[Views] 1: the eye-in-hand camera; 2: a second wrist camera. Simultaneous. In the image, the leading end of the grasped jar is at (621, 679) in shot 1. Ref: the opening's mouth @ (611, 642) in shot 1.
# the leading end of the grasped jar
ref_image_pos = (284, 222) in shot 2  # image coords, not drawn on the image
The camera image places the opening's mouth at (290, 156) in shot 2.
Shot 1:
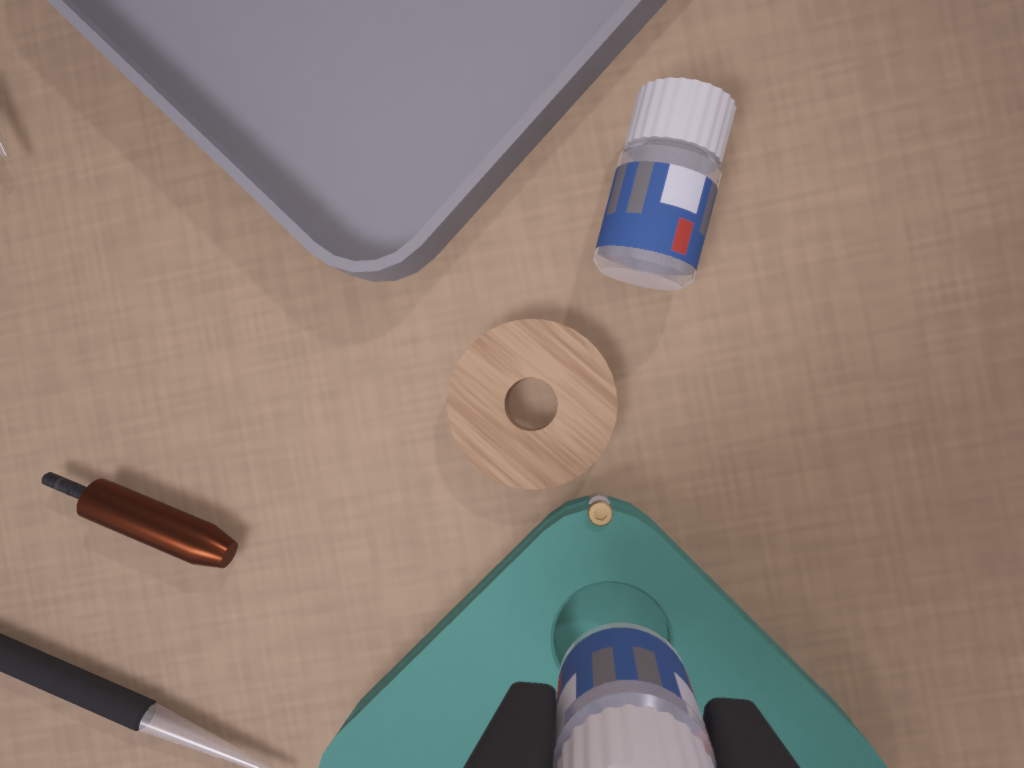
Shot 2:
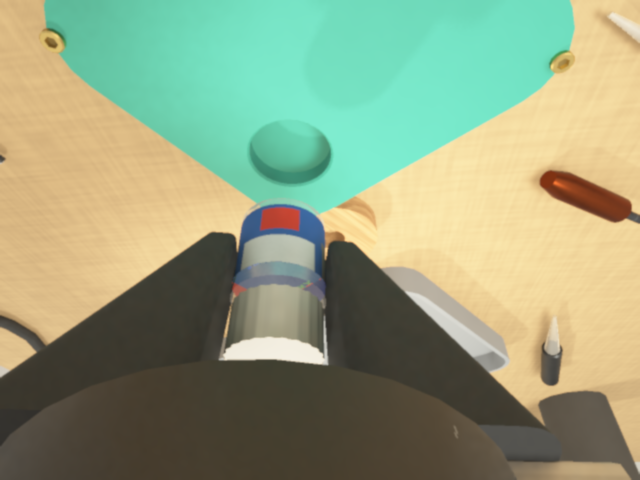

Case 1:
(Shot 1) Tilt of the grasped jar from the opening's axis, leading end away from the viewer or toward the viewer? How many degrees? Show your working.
If it were straight, the grasped jar would be seen about 25° from end-on
It's seen about 27° from end-on
Its back end leans 27 - 25 = 2° away from the viewer, so its leading end points toward the viewer
Final answer: toward, 2 deg
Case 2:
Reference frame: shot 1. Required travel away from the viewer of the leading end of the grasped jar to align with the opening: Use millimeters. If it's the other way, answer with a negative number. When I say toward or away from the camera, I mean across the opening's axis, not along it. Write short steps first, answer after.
Shot 1: leading end at (621, 679), opening at (611, 642)
Shot 2: leading end at (284, 222), opening at (290, 156)
Let g be the gap along the axis, d the offset away from shot 1's camera, and s the offset to the right in shot 1
s ≈ 0.9 mm
In shot 1 it looks 6.2 mm out along the axis: 0.38 g + 0.93 d - 0.01 s = 6.2
In shot 2 it looks 17.7 mm out along the axis: 0.65 g - 0.75 d + 0.12 s = 17.7
Solving: g = 23.6 mm, d = -3.0 mm
Final answer: 3.0
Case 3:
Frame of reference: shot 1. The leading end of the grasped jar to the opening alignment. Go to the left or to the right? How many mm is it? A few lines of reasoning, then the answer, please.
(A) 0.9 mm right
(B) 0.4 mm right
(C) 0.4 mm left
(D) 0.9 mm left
Leading end at (621, 679), opening at (611, 642)
Gap along the axis ≈ 23.7 mm
Pushed straight in, it lands at (614, 628)
Its miss has a component of 4.5 px to the right
Scale that way ≈ 4.76 px/mm
Offset = 4.5 / 4.76 = 0.9 mm
Final answer: D
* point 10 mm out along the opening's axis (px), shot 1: (614, 662)
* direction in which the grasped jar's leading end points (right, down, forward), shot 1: [0.11, -0.05, 0.99]
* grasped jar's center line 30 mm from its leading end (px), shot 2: (277, 321)
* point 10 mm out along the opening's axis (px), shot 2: (288, 179)
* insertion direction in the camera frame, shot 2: [0.00, -0.79, 0.62]
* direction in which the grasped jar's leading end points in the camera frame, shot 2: [0.00, -0.76, 0.65]
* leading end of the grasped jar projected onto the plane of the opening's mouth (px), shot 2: (288, 163)
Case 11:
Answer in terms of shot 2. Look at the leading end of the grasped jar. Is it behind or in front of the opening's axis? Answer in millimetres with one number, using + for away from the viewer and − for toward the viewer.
3.0
